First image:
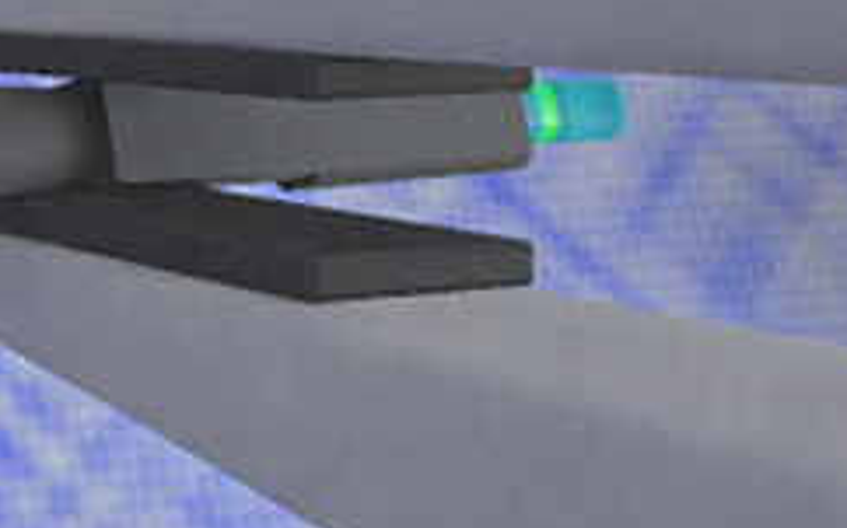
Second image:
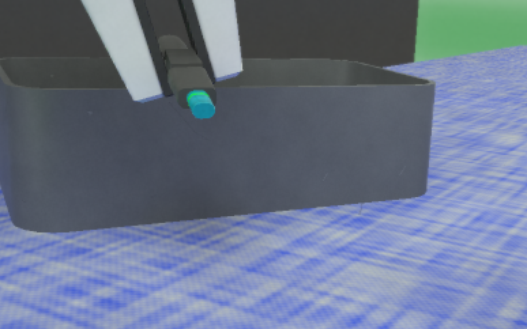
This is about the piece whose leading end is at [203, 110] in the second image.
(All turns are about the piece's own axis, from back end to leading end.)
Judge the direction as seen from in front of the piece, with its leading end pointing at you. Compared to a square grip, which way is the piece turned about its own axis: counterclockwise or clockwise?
clockwise

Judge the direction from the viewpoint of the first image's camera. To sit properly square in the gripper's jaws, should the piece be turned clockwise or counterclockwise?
clockwise

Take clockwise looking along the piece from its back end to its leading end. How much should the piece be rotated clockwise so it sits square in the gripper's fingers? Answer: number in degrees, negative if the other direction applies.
14
